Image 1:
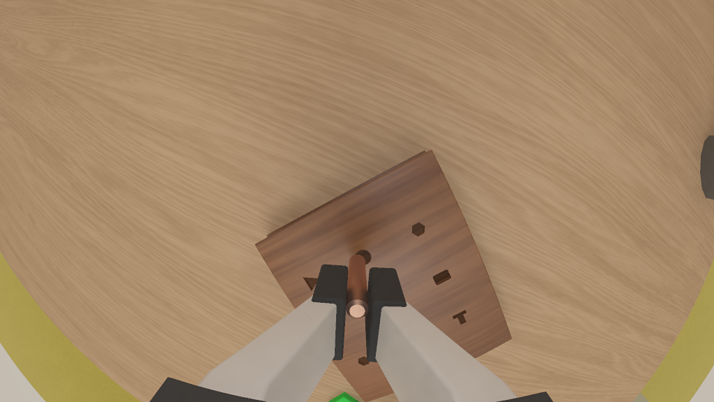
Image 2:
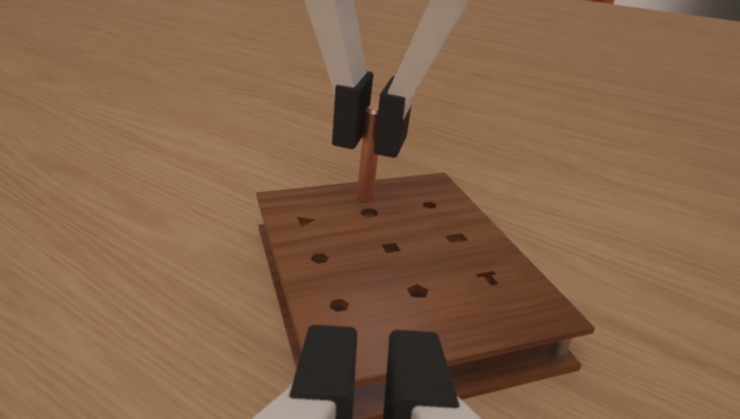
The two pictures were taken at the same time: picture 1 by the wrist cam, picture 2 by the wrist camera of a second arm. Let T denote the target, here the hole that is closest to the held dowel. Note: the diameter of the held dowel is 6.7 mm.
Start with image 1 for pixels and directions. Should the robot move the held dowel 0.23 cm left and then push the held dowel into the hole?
No. That move goes the wrong way. Swing the held dowel's rear end 3° left, pivoting on its tip. Shift the held dowel 0.23 cm right. Then guide it straight in.
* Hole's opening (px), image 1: (363, 257)
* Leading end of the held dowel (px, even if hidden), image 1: (357, 261)
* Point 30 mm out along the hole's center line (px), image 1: (360, 286)
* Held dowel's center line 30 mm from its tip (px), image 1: (357, 295)
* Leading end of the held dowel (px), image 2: (364, 199)
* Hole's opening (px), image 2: (369, 212)
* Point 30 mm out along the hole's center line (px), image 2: (373, 145)
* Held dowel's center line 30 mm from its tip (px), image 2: (371, 132)
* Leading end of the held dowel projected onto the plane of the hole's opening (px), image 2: (363, 211)
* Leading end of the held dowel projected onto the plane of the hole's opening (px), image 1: (357, 256)
